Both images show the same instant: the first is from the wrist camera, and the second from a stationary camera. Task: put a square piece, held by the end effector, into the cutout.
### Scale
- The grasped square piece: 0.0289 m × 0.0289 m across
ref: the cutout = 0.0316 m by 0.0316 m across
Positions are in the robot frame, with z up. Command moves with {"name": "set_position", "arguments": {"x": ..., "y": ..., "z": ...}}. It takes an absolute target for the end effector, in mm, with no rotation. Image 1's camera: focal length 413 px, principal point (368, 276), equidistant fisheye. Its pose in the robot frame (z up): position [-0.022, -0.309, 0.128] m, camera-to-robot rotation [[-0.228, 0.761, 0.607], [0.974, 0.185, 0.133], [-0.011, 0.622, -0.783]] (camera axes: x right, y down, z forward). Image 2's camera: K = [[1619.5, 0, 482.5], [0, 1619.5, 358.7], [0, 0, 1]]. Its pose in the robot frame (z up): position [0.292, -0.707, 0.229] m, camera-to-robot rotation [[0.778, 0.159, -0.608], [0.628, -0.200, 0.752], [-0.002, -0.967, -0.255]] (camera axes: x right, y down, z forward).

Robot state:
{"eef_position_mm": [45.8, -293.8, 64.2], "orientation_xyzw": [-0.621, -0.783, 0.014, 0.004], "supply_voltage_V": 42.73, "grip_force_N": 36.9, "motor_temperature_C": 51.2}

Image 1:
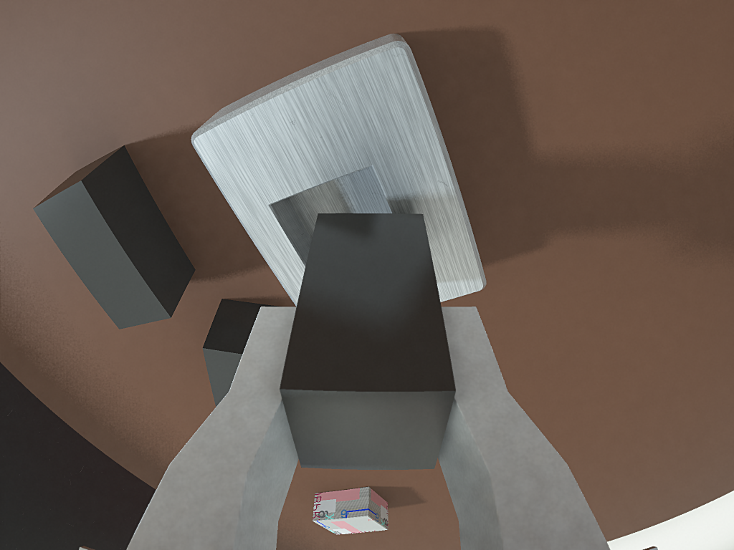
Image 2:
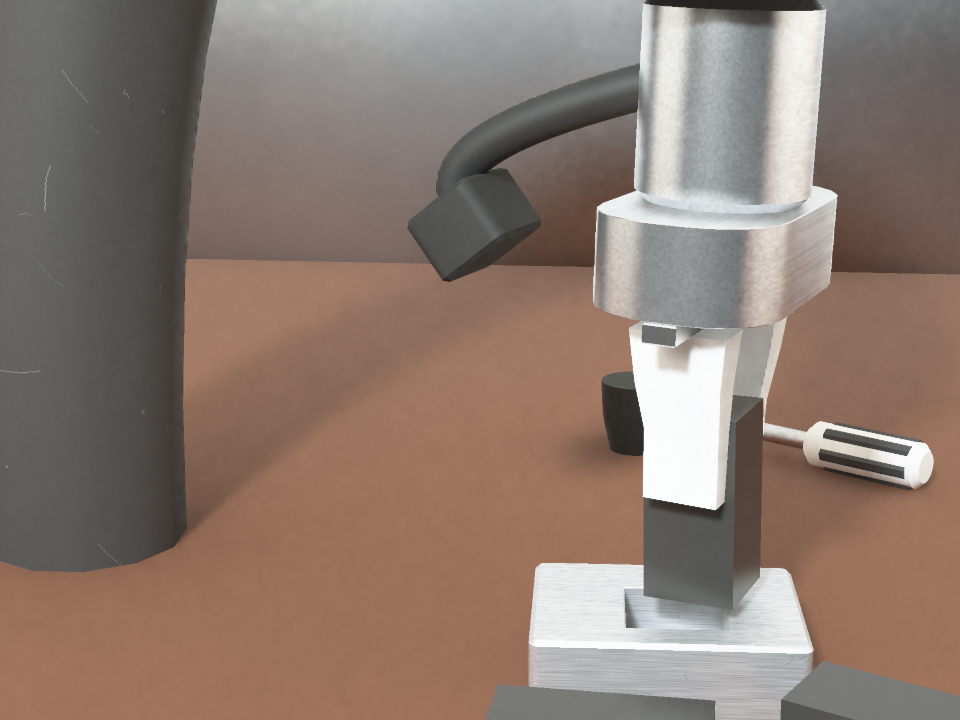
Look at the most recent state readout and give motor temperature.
51.2 C
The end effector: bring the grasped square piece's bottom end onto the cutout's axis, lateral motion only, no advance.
{"name": "set_position", "arguments": {"x": 42.1, "y": -303.4, "z": 64.2}}
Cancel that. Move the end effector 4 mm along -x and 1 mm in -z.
{"name": "set_position", "arguments": {"x": 41.8, "y": -293.8, "z": 63.2}}
